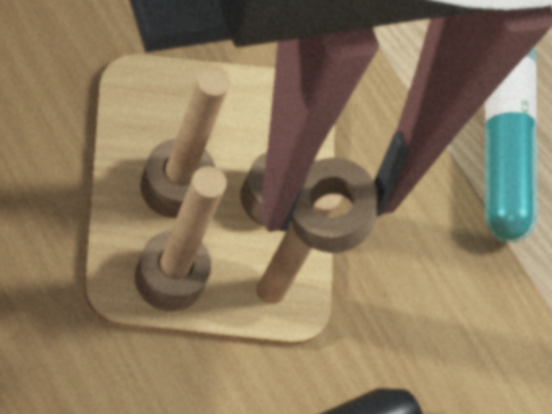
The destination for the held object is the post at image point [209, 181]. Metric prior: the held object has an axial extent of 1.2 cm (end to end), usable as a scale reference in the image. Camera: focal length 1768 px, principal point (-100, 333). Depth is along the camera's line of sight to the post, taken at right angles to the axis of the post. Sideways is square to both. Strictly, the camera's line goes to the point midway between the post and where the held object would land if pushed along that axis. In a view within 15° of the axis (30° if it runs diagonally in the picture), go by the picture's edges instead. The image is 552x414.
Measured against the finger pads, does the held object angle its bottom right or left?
Right

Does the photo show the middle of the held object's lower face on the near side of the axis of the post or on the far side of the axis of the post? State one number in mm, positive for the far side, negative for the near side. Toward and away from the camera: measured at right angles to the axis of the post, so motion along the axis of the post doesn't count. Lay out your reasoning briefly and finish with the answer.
Bottom at (333, 214), post at (209, 181)
Gap along the axis ≈ 17.9 mm
Pushed straight on, it lands at (316, 244)
Its miss has a component of 11.8 px to the near side
Scale that way ≈ 3.44 px/mm
Offset = 11.8 / 3.44 = 3.4 mm
Answer: -3.4

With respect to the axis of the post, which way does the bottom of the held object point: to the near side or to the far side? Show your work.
Bottom at (333, 214)
10 mm back along its center line: (332, 200)
If it were straight, that would be at (343, 197)
The difference has a component of 6.8 px to the near side
At about 3.64 px/mm, that's 6.8 / 3.64 = 1.9 mm
Its back end leans asin(1.9 / 10) = 11° that way, so its bottom points to the far side
Answer: Far side

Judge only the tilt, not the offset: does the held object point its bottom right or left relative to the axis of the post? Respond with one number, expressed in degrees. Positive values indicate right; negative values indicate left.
12
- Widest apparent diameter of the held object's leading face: 85 px
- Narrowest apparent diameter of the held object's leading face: 77 px
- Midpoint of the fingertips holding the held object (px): (326, 214)
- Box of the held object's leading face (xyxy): [291, 176, 375, 253]
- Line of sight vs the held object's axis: 20°
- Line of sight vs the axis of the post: 28°
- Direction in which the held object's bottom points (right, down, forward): [0.25, 0.29, 0.93]
